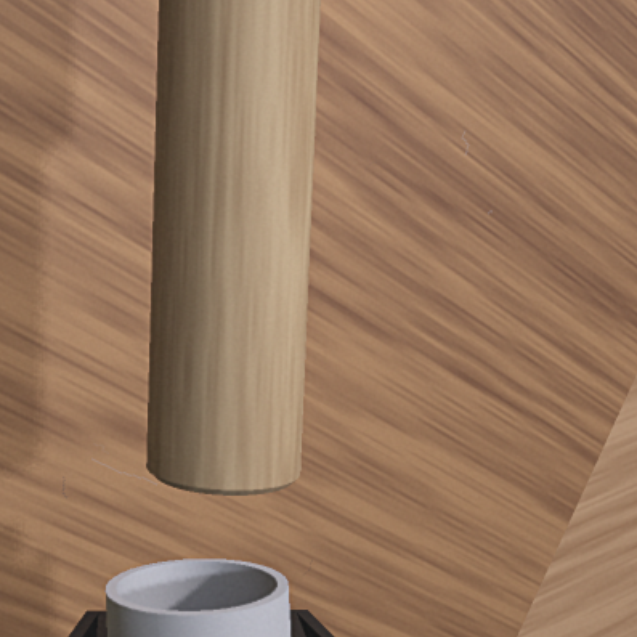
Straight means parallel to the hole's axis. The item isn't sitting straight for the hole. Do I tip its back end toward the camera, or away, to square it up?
Away

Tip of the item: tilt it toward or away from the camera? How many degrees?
Toward, 5°

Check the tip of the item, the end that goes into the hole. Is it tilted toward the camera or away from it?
Away from it

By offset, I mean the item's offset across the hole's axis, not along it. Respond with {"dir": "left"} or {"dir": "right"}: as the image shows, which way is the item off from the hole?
{"dir": "right"}

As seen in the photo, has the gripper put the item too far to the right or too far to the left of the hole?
It has put it too far to the right.

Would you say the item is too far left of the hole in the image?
No

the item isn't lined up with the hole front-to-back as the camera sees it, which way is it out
back, away from the camera

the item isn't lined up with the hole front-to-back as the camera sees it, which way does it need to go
forward, toward the camera

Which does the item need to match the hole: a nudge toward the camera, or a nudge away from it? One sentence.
It needs a nudge toward the camera.

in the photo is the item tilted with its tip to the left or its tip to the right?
left

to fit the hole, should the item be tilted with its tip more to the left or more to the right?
right

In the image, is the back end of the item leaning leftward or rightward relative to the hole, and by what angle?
Rightward, 4°
